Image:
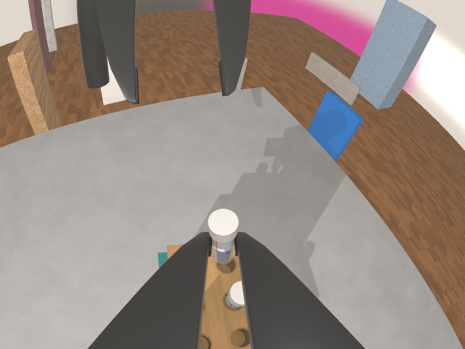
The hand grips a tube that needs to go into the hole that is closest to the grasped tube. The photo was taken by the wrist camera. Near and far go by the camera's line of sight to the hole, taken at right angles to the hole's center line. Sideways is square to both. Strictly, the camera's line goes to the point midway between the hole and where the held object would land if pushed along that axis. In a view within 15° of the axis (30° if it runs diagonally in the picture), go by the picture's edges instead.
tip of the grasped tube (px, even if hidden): [223, 255]
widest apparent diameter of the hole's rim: 18 px
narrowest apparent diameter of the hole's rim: 17 px
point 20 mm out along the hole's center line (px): [232, 252]
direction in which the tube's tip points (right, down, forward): [-0.03, 0.64, 0.77]
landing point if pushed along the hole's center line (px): [218, 265]
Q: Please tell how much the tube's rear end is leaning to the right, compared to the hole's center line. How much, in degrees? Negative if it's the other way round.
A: -8
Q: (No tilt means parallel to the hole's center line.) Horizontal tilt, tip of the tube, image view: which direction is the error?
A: Right
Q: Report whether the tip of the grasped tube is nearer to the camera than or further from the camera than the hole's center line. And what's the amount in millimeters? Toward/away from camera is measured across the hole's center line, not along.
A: nearer, 3.4 mm
